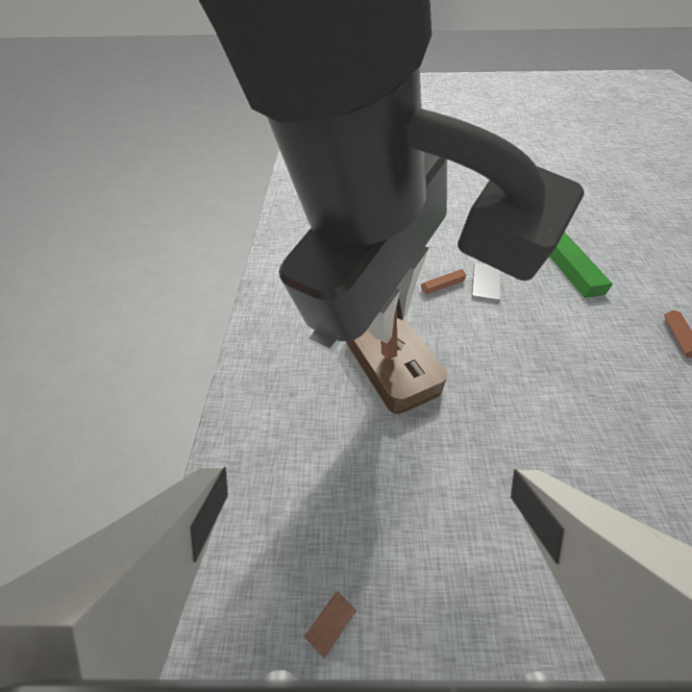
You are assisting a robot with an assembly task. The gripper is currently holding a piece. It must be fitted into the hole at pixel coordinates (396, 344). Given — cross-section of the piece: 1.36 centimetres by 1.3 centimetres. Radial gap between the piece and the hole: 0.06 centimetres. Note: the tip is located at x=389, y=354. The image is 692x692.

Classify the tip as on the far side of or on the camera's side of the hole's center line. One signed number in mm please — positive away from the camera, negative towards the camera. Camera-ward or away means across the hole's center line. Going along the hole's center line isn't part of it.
-16.2

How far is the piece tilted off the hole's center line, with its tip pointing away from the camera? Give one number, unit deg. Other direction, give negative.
-4

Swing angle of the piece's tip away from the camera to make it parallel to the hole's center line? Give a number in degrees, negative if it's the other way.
4

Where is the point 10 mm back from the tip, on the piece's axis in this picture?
x=389, y=345

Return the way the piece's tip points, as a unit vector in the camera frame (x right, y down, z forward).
[0.10, 0.70, 0.71]

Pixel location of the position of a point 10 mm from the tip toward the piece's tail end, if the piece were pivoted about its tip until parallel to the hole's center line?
x=390, y=346

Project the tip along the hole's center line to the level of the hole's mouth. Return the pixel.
x=389, y=358
